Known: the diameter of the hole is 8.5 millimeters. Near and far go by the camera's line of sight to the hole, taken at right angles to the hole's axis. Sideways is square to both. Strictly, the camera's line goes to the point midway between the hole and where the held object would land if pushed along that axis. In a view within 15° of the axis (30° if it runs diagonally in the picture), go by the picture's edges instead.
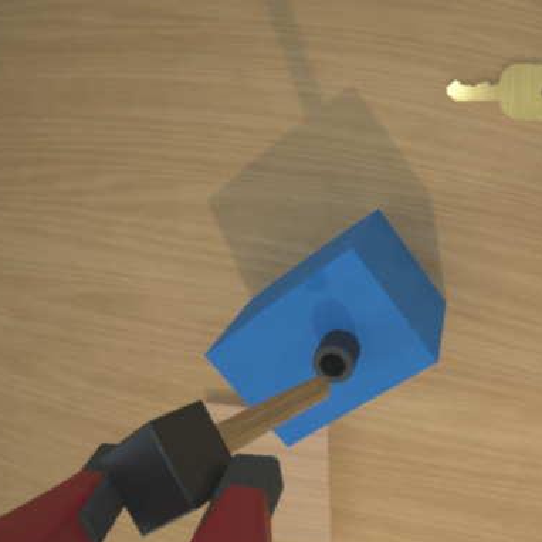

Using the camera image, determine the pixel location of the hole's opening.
[332, 365]
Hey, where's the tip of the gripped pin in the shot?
[320, 388]
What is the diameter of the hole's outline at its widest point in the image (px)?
27 px
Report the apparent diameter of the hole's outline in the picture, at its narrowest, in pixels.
23 px
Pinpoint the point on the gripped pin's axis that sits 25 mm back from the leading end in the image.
[278, 409]
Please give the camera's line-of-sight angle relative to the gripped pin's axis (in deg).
29 deg
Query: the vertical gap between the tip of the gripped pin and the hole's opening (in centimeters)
1.27 cm
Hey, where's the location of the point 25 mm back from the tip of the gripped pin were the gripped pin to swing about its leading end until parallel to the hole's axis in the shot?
[297, 438]
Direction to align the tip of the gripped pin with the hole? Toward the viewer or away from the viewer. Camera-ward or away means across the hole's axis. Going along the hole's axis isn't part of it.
Toward
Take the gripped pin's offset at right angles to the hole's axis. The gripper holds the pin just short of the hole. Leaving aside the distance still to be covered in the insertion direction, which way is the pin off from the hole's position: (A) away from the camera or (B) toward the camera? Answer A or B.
A
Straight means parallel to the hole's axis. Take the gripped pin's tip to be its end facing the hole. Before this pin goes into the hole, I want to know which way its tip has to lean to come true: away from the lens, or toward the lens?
Toward the lens
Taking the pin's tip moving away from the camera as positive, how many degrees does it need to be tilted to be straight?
-12°
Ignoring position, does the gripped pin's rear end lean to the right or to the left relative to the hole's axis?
Left
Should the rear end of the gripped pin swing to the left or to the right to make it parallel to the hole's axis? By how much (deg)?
Right, 18 deg
